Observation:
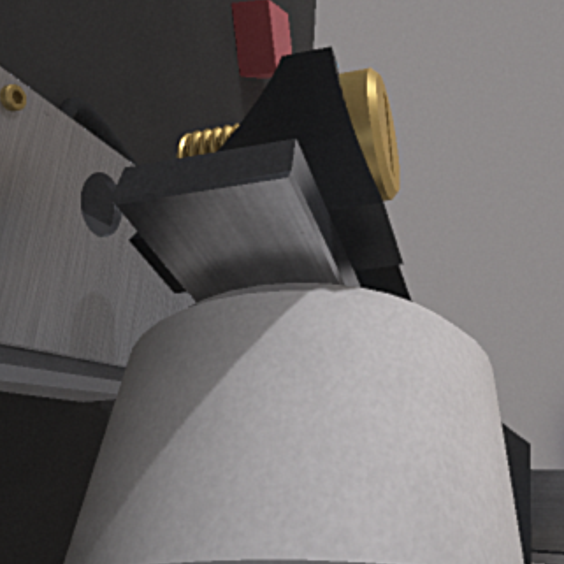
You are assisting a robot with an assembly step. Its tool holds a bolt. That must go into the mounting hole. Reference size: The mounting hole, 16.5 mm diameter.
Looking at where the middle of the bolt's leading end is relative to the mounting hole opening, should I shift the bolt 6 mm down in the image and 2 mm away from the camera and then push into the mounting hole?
Yes. It's already straight, so go ahead.
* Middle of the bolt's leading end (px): (192, 165)
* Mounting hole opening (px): (102, 204)
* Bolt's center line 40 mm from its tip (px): (353, 138)
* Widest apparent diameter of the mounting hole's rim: 66 px
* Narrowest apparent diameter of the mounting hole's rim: 41 px
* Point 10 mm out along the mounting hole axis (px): (138, 198)
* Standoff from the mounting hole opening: 26 mm
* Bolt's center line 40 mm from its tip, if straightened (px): (353, 138)
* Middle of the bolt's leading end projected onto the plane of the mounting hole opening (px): (93, 181)
